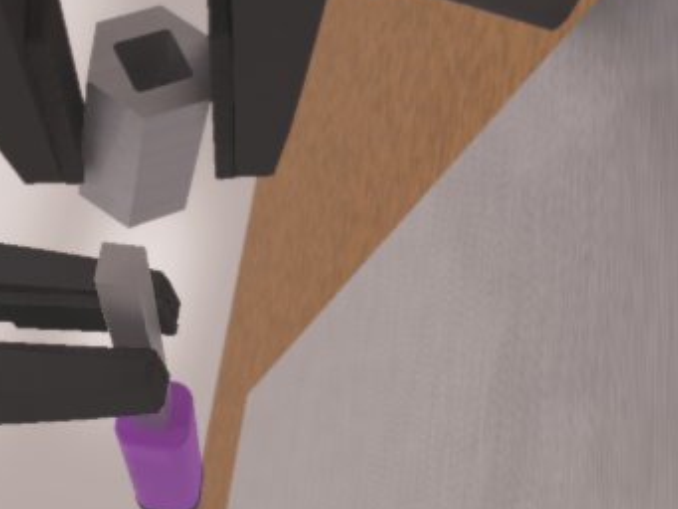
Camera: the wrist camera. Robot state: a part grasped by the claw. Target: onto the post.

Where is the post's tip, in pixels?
(120, 264)
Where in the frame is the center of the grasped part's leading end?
(135, 176)
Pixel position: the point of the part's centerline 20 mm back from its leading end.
(150, 81)
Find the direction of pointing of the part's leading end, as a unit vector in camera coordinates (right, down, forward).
[-0.16, 0.46, 0.87]
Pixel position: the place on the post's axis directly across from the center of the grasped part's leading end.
(104, 191)
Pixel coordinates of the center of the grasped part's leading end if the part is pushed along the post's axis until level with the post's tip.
(148, 250)
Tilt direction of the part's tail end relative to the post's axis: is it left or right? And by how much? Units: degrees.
Right, 9.4°
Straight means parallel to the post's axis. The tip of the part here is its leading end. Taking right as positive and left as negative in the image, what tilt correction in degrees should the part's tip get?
9.4°
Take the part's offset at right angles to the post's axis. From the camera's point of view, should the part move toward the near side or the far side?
Toward the near side.
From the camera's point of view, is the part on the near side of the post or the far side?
The far side.
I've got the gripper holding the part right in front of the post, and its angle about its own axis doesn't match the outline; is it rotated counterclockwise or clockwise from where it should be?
It's rotated 32.6° counterclockwise from where it should be.
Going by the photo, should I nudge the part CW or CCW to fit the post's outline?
Nudge it 32.6° CW.
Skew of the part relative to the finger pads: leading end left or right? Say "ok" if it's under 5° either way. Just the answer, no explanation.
Left
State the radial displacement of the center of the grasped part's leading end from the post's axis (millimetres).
4.3 mm
